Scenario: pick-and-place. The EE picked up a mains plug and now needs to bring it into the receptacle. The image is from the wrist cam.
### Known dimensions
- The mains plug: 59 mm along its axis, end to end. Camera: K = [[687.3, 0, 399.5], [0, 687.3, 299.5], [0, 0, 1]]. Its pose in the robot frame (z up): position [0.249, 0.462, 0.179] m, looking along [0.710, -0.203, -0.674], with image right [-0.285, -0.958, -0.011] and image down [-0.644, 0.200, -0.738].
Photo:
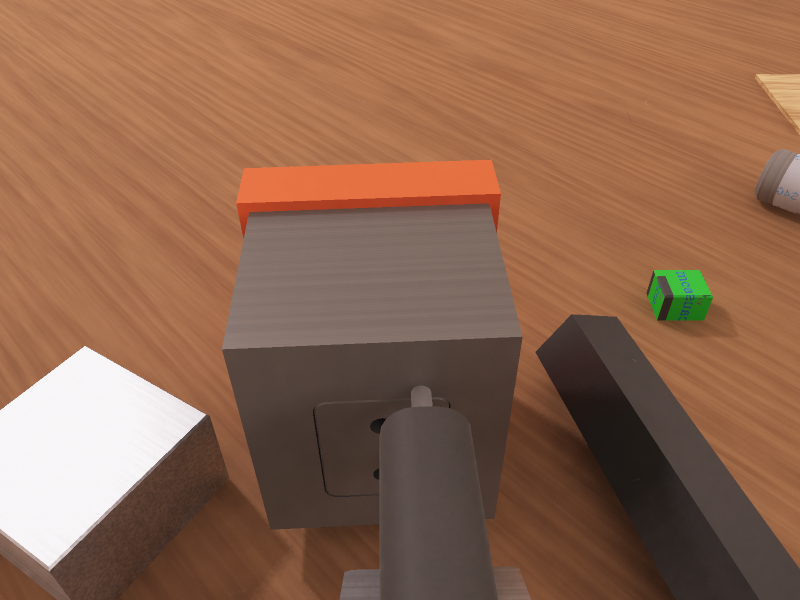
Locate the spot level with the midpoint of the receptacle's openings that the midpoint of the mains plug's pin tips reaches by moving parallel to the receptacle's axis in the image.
(419, 417)
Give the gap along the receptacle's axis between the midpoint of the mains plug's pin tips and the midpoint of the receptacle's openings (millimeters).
2.0 mm
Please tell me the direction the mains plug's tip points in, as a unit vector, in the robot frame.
[0.95, -0.26, -0.17]
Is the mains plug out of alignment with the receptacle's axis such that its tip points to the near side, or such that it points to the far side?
Far side
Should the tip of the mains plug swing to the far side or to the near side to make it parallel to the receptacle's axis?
Near side
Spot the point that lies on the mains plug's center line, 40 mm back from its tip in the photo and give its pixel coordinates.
(431, 585)
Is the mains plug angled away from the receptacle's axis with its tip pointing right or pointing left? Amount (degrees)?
Right, 1 deg
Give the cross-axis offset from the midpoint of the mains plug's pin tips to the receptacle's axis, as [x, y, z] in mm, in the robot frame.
[2.0, 8.1, -12.0]
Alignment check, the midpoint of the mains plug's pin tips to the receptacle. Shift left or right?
Left
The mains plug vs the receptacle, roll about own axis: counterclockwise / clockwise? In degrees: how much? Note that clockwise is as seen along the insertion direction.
Clockwise, 1 deg
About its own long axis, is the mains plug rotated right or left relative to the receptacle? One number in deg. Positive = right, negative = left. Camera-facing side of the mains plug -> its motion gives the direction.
1
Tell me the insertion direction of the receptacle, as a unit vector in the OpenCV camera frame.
[-0.05, -0.67, 0.74]
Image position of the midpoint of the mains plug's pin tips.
(420, 425)
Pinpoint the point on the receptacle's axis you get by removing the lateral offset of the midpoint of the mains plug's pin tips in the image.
(384, 458)
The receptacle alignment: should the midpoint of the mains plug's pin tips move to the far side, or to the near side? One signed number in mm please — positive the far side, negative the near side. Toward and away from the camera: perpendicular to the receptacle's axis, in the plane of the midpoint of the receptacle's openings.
11.8
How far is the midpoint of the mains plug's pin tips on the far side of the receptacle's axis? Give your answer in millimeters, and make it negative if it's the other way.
-11.8
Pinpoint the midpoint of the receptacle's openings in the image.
(383, 451)
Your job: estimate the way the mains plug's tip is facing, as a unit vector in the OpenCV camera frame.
[-0.02, -0.54, 0.84]
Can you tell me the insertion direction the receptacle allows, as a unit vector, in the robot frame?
[0.97, -0.24, 0.00]
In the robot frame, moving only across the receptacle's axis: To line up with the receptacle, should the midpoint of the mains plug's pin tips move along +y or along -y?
+y
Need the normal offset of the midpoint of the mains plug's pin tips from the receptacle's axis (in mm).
14.6 mm
